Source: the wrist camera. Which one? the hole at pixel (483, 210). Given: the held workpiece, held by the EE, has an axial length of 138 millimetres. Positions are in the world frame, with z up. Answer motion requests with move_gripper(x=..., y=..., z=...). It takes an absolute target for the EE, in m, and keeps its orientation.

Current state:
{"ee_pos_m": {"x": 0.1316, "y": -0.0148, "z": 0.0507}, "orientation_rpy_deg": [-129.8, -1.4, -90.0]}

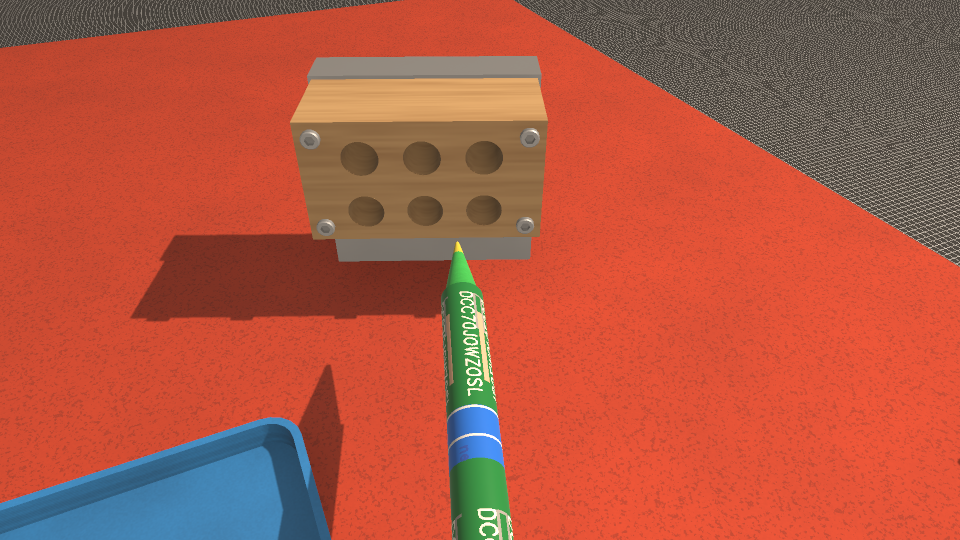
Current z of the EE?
0.0507
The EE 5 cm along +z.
move_gripper(x=0.1316, y=-0.0148, z=0.1007)
